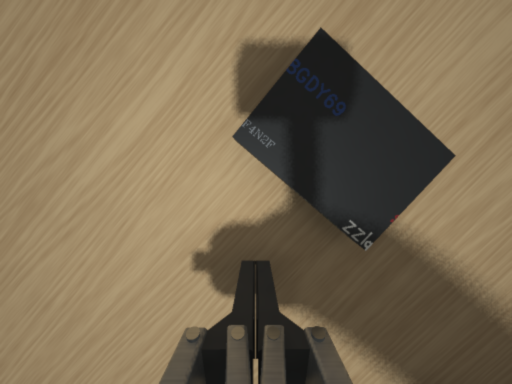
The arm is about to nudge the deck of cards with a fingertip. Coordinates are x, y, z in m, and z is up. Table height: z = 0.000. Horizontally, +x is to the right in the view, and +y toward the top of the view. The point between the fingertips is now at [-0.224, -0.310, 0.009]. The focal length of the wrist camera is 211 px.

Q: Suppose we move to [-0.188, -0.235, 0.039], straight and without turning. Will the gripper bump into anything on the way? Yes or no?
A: No

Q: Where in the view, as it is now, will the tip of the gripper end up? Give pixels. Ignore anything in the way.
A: [358, 121]
